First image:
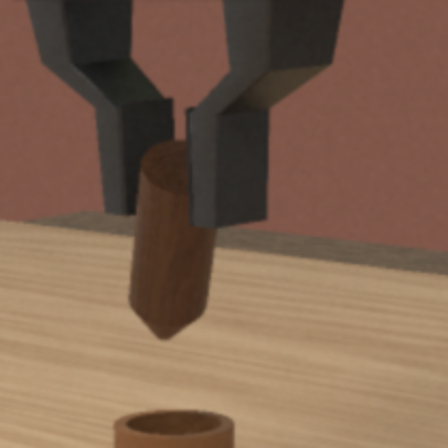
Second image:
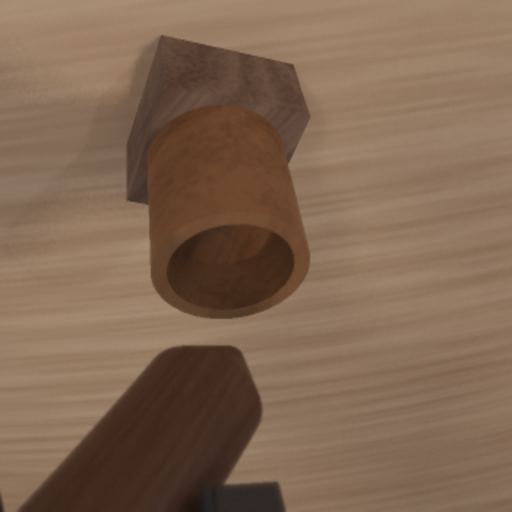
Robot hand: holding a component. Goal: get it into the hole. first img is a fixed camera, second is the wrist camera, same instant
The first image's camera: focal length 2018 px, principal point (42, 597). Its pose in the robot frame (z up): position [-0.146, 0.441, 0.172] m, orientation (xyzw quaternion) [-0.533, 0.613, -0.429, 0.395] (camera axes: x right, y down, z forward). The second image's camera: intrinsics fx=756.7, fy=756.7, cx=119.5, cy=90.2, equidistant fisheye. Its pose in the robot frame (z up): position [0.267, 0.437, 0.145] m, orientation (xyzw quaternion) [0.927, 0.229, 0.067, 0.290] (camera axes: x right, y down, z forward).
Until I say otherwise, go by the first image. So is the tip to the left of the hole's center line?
yes
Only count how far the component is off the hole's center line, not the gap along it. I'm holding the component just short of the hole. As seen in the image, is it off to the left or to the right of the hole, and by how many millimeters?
To the left, 2.3 mm
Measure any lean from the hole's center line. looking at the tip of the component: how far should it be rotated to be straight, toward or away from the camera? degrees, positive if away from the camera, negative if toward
-33°
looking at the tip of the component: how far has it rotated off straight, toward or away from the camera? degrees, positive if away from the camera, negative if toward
+33°
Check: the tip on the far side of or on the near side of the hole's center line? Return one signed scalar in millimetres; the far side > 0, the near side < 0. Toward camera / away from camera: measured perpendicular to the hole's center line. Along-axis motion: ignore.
-5.1
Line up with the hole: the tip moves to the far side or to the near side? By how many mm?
far side, 5.1 mm
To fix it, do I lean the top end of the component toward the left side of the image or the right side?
Left side
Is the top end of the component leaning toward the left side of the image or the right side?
Right side
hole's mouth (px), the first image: (173, 423)
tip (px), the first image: (163, 334)
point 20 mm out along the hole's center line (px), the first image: (173, 343)
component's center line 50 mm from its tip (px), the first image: (183, 170)
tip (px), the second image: (231, 357)
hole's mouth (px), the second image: (230, 269)
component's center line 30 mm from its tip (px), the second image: (143, 478)
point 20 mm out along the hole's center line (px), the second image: (242, 357)
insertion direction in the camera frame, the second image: [0.01, -0.57, 0.82]
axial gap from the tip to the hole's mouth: 23.3 mm
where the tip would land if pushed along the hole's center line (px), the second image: (219, 251)
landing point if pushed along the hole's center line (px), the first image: (164, 428)
